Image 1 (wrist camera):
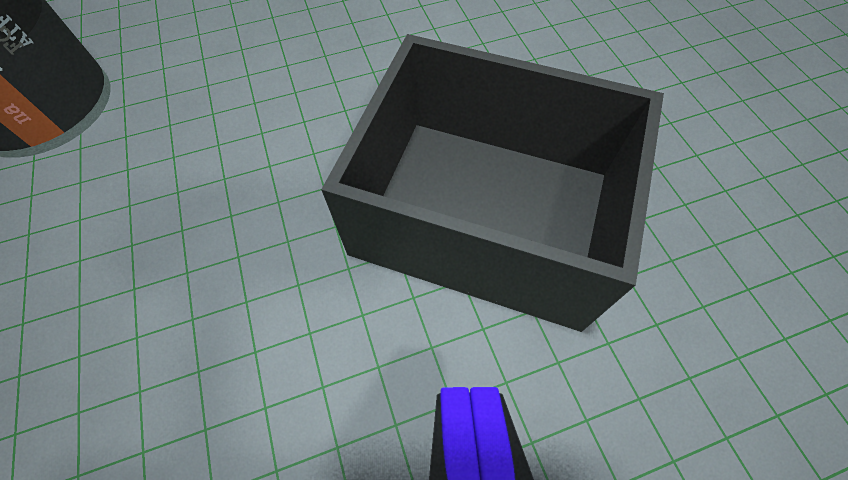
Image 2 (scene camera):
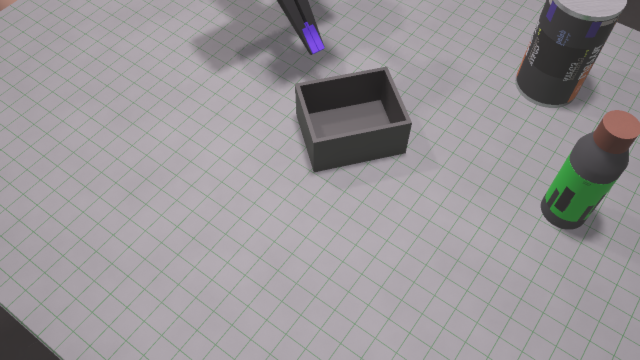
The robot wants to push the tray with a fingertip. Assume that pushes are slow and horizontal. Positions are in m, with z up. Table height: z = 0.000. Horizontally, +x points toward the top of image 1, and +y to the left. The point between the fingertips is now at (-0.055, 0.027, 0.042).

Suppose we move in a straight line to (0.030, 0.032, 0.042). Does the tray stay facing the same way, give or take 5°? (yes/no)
no

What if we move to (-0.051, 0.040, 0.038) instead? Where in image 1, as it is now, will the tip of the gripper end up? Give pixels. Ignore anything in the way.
(418, 388)

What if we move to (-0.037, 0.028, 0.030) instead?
(460, 340)

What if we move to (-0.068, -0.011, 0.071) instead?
(696, 457)

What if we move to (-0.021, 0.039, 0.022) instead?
(422, 300)

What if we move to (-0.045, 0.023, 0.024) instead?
(477, 372)

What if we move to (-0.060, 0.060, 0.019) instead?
(352, 426)

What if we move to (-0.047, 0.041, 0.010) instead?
(417, 385)
